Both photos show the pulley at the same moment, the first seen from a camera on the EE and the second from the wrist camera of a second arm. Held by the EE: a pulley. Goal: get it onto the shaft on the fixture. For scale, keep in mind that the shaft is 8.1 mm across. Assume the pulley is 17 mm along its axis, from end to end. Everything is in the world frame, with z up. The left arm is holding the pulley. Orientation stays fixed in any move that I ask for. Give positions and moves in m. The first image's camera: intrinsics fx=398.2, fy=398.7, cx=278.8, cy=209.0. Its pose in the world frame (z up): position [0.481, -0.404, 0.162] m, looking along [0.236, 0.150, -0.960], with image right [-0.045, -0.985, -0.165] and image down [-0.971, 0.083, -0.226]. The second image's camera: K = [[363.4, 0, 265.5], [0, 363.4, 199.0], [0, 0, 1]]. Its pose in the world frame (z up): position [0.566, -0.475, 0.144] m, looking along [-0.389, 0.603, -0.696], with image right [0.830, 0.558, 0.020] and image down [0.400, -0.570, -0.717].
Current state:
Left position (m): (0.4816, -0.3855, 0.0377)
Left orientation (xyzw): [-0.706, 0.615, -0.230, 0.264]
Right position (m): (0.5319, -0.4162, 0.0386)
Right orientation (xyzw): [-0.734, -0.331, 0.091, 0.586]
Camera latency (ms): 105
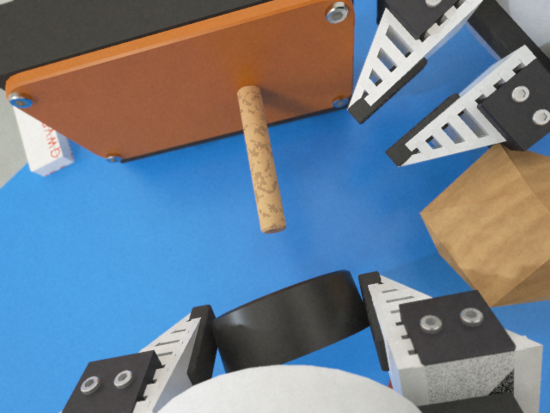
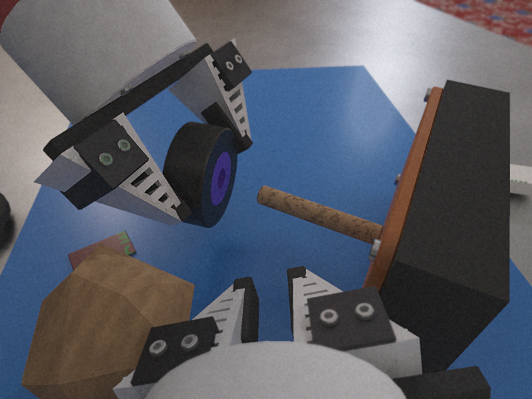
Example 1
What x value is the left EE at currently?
0.4816 m
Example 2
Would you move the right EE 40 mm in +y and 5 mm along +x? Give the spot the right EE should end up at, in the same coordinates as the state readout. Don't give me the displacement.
(0.5369, -0.3762, 0.0386)
